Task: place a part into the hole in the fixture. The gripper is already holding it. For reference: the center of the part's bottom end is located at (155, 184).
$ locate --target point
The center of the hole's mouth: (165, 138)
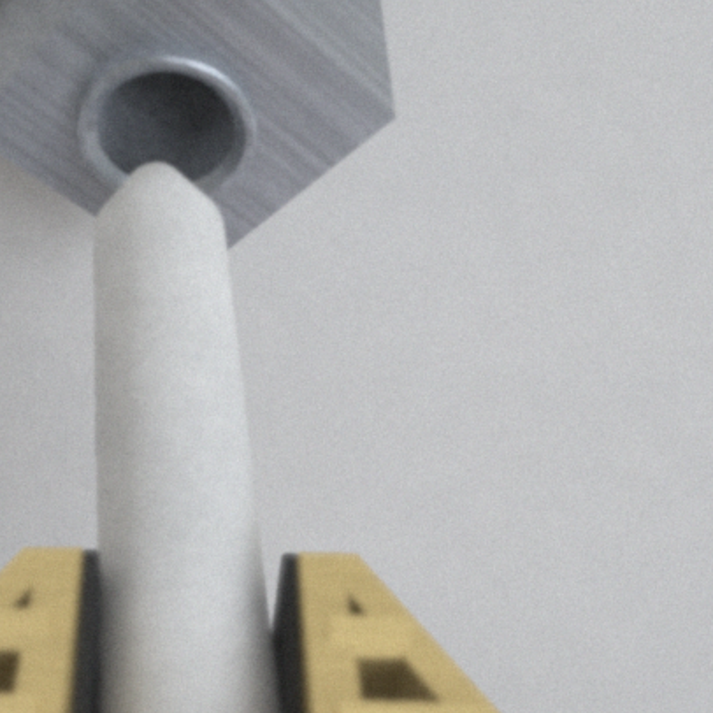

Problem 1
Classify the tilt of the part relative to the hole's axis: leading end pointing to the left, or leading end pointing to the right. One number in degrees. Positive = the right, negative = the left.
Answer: -4
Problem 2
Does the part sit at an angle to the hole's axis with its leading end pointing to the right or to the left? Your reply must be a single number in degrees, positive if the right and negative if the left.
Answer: -4
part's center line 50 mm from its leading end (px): (179, 556)
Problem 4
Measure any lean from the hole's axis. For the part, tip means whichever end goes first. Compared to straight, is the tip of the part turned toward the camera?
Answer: No
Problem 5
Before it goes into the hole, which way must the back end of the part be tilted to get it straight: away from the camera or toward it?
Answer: The back end must be tilted 2° away from the camera.
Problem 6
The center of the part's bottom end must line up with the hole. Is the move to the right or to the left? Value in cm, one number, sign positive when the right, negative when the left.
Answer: +0.09
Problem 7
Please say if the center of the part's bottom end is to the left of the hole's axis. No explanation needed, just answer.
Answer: yes
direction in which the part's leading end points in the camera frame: [-0.06, -0.80, 0.60]
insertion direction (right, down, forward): [0.02, -0.82, 0.57]
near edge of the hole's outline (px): (168, 78)
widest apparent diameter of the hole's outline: 139 px
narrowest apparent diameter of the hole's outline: 114 px
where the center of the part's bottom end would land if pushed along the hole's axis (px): (157, 149)
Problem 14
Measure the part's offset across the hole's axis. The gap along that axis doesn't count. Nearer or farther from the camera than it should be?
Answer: farther
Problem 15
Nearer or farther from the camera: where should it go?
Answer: nearer
